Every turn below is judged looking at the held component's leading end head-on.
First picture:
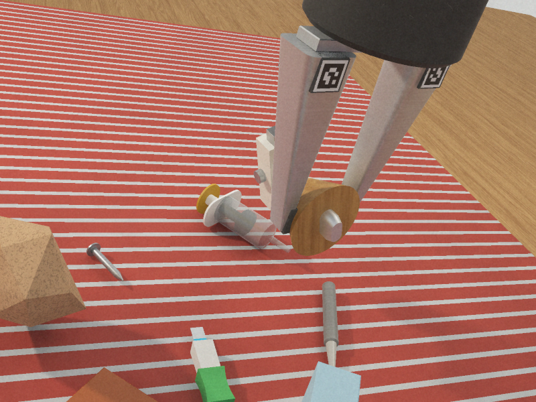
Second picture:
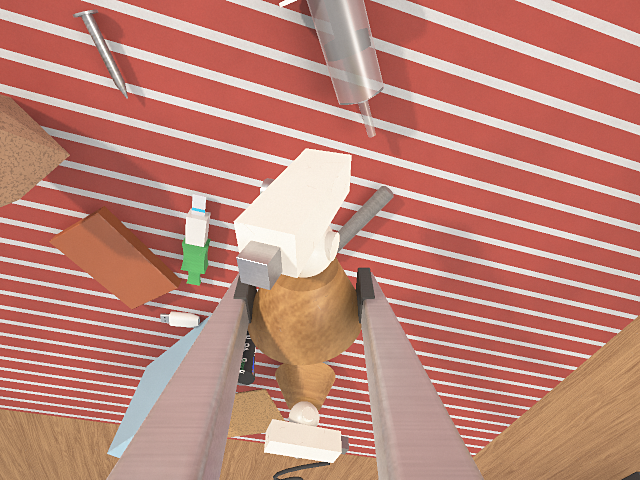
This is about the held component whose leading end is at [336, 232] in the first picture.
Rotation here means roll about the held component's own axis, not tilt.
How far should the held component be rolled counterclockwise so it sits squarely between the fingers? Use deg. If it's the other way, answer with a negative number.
-20

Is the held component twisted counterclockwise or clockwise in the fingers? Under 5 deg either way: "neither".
Counterclockwise
